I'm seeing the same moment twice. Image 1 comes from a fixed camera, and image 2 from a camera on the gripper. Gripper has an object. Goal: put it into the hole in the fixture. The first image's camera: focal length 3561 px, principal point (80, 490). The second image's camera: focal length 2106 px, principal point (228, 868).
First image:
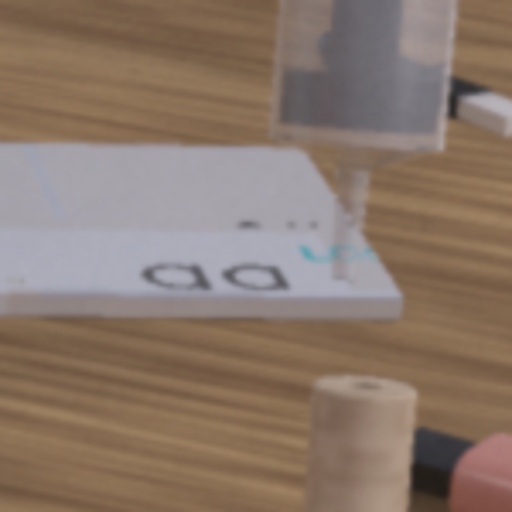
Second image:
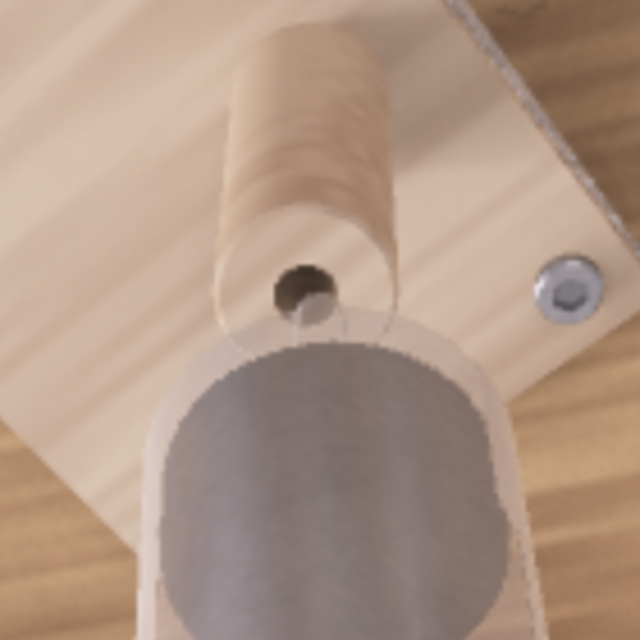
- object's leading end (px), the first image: (343, 279)
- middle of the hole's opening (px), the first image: (364, 386)
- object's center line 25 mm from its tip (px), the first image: (362, 62)
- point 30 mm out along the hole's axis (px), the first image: (384, 131)
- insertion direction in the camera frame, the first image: [-0.06, 0.97, 0.23]
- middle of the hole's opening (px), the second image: (306, 295)
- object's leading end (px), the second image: (320, 315)
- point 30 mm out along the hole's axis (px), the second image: (300, 540)
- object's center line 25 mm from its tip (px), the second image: (335, 577)
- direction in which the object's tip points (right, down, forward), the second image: [0.00, -0.72, 0.70]
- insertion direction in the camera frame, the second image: [0.04, -0.65, 0.76]
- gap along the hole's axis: 13.1 mm
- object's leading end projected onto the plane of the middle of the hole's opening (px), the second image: (321, 222)
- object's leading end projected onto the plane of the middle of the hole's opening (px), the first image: (335, 390)

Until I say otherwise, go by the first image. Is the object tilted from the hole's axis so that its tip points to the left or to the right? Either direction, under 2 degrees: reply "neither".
neither

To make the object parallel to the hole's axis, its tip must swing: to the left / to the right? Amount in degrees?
right, 0.7 degrees

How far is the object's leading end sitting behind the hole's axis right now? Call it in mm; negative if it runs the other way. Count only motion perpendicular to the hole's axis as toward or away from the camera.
-3.8

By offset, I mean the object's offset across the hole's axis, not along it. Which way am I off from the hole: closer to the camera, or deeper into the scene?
Closer to the camera.

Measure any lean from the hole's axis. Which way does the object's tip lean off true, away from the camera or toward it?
Toward

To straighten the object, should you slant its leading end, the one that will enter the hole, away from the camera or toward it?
away
